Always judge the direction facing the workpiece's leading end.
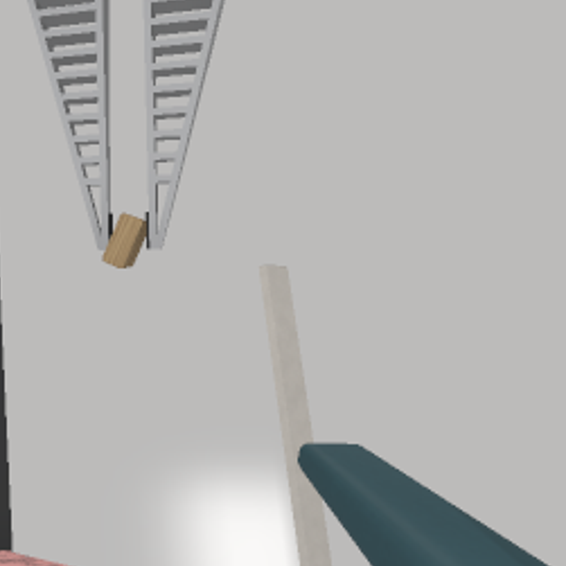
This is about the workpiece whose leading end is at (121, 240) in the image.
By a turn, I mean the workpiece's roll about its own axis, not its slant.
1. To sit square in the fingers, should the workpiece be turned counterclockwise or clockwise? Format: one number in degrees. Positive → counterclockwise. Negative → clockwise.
23.5
